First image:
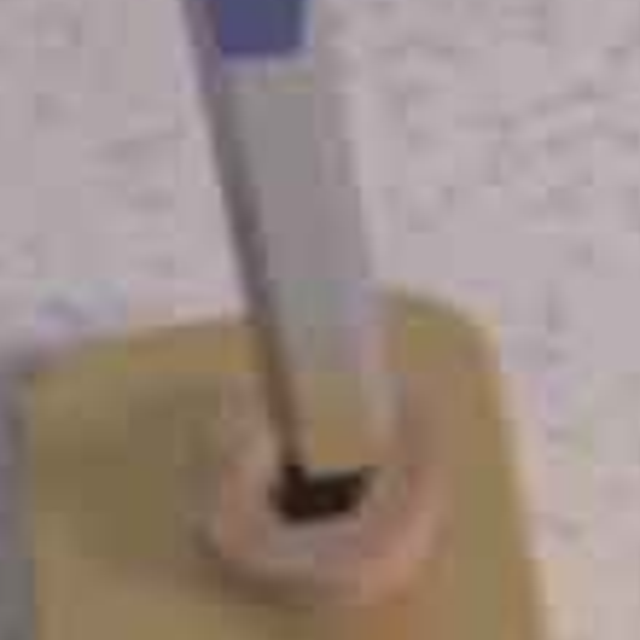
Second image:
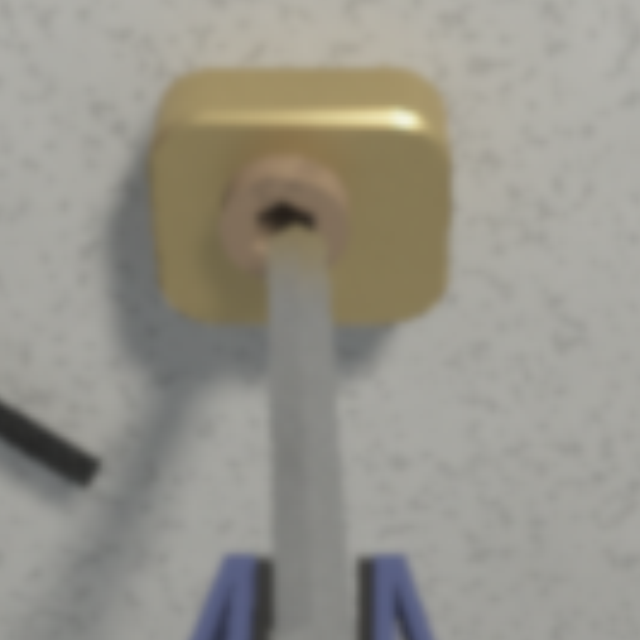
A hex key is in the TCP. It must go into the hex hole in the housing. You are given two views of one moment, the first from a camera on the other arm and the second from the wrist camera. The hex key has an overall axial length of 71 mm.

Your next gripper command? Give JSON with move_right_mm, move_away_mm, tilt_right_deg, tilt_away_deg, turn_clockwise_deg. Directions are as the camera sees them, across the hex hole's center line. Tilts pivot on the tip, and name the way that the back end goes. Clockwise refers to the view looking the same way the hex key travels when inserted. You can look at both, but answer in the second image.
{"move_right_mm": -1.7, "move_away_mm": 2.3, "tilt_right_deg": -3, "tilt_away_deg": 0, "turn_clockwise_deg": 0}
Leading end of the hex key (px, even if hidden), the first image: (335, 429)
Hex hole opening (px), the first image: (310, 470)
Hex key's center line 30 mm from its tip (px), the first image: (286, 169)
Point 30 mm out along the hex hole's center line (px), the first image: (256, 200)
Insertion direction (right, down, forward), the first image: [0.00, 0.56, 0.83]
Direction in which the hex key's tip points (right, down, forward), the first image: [-0.02, 0.52, 0.85]
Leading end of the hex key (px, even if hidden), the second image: (297, 249)
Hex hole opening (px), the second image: (284, 230)
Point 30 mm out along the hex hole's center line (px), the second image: (275, 385)
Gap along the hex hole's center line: 7.0 mm
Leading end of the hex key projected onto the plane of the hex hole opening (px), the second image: (298, 216)
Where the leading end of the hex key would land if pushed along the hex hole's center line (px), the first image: (346, 487)
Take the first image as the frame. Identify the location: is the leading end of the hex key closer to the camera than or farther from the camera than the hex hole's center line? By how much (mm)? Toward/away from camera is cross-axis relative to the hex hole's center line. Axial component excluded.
Closer, 1.9 mm
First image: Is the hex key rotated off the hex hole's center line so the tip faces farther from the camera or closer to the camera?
Farther
